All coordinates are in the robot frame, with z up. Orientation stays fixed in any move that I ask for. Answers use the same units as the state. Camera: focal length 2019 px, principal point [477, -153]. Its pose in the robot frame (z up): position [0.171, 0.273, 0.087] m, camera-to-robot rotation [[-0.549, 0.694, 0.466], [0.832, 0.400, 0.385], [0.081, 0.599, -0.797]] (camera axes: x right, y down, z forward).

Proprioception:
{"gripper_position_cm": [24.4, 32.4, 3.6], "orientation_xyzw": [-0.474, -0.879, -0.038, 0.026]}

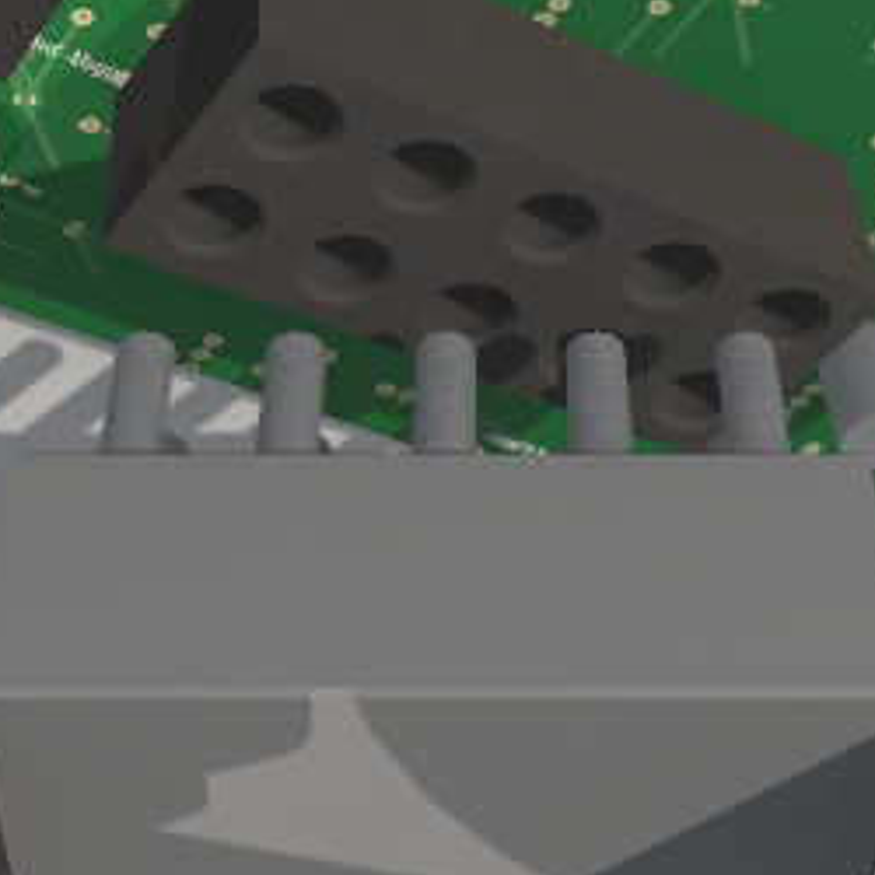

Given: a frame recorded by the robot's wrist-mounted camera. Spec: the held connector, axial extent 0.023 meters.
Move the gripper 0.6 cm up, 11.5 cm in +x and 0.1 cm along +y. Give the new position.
[35.9, 32.5, 4.2]
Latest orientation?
[-0.474, -0.879, -0.038, 0.026]
